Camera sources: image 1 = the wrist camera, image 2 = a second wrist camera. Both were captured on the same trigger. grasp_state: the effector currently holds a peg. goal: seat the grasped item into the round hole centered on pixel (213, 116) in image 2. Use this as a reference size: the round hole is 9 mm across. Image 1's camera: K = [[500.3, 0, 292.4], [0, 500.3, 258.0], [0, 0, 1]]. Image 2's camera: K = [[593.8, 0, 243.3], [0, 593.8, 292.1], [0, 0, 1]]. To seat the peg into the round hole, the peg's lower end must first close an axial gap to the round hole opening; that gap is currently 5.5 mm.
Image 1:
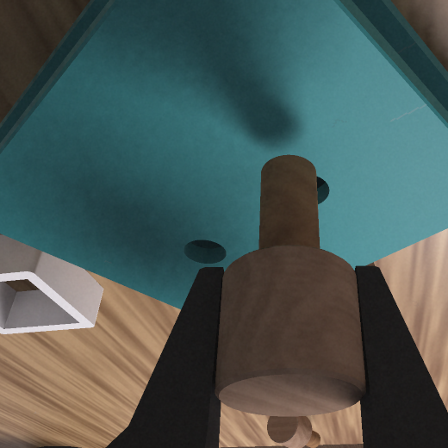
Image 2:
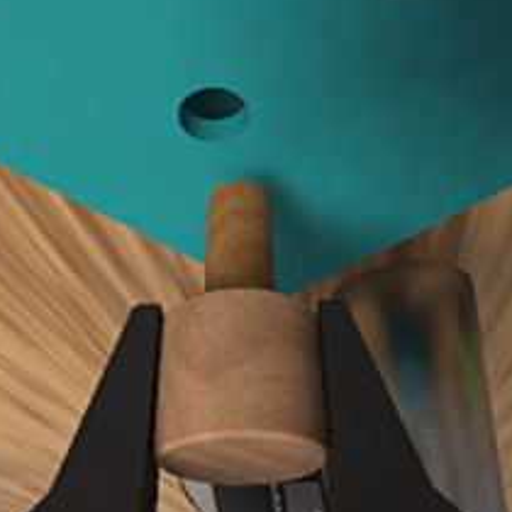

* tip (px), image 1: (288, 174)
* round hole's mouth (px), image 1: (304, 191)
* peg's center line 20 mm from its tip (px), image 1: (289, 286)
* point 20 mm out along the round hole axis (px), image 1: (304, 287)
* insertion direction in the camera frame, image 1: [0.01, -0.83, 0.55]
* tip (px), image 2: (239, 202)
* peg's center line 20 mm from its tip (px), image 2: (240, 334)
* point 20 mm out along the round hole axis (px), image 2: (215, 249)
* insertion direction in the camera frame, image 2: [-0.03, -0.86, 0.50]
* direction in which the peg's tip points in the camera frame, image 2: [-0.01, -0.85, 0.53]
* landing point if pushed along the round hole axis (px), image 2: (237, 171)
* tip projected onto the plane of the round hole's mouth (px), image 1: (289, 149)
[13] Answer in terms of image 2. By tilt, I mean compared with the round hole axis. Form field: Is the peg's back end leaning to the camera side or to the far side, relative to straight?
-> The back end leans 1.7° to the camera side.
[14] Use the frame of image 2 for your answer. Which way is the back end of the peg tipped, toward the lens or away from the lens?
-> Toward the lens
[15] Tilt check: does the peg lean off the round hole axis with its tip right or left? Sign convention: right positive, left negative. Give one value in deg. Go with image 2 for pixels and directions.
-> +1.2
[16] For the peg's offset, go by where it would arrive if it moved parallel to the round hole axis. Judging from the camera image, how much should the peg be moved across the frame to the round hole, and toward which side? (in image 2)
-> 3.0 mm toward the left
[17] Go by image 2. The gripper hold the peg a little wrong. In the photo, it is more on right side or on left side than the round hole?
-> Right side
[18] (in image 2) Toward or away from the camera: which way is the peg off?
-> Away from the camera
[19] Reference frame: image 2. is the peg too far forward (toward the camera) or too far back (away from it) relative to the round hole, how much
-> too far back, 10.2 mm
